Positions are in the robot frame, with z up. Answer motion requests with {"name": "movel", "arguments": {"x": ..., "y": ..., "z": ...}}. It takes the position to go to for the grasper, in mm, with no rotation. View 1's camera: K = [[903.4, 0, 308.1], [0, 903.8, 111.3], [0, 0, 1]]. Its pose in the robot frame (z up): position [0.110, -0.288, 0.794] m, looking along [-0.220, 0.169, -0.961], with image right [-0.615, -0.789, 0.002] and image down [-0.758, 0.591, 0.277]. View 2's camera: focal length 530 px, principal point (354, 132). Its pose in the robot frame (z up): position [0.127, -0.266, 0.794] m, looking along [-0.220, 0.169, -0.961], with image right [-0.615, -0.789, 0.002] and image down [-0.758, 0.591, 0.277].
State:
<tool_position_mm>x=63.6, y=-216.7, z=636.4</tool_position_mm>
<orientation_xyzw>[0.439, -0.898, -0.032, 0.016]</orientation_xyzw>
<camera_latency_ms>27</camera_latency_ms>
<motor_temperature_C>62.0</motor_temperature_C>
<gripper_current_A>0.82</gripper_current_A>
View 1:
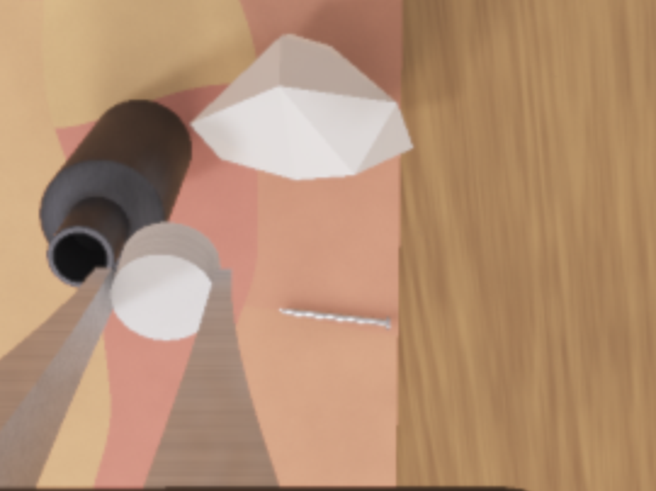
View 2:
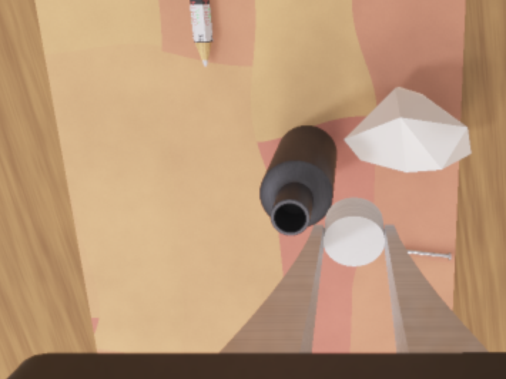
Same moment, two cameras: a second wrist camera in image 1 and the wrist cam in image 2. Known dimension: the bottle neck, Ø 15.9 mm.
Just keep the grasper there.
{"name": "movel", "arguments": {"x": 63.6, "y": -216.7, "z": 636.4}}

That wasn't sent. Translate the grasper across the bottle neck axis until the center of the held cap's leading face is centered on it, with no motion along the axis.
{"name": "movel", "arguments": {"x": 70.5, "y": -190.0, "z": 636.4}}
